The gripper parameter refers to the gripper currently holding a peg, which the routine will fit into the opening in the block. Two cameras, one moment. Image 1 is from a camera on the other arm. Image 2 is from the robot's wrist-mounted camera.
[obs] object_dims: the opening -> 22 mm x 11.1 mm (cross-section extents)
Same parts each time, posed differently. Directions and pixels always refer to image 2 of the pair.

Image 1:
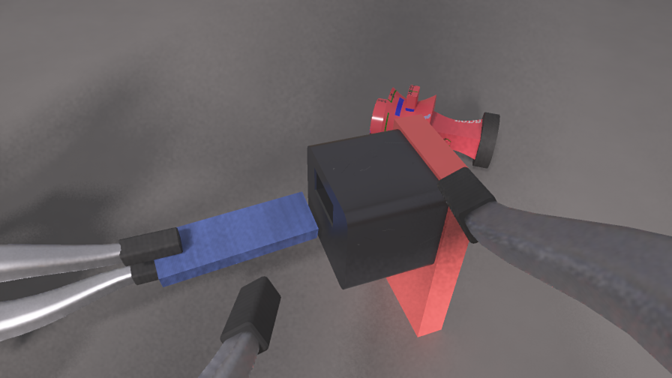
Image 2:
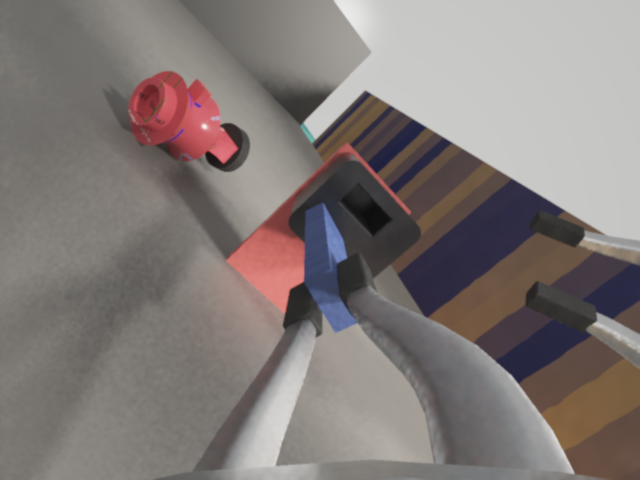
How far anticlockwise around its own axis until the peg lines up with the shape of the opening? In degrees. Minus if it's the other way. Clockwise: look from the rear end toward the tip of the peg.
16
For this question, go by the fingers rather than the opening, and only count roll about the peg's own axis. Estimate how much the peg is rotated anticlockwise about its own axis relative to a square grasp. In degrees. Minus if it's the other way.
-3
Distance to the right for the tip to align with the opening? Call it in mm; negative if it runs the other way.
19

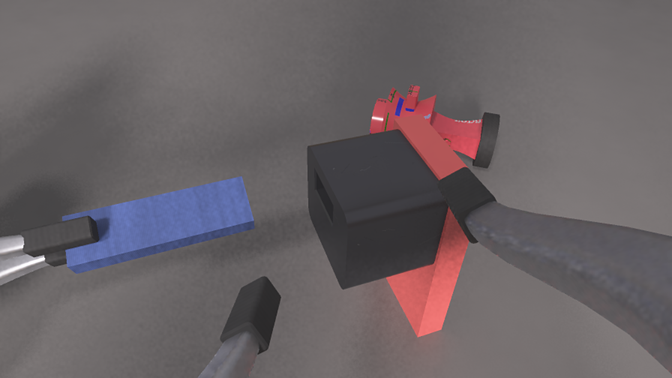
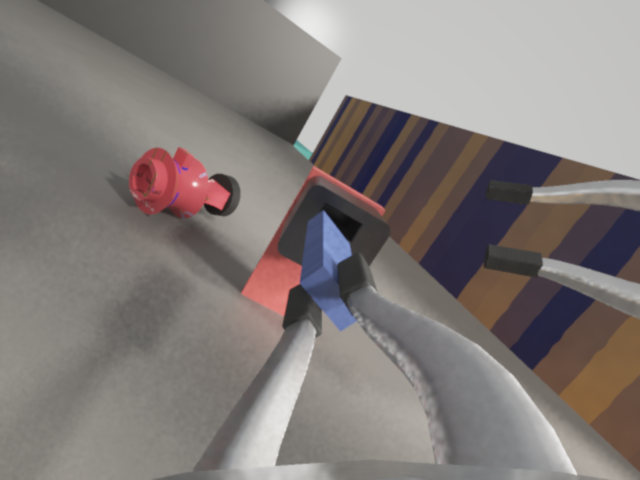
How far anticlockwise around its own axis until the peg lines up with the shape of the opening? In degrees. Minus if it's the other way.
23
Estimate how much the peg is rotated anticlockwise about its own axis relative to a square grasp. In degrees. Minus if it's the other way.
6
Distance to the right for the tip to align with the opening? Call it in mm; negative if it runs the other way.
6
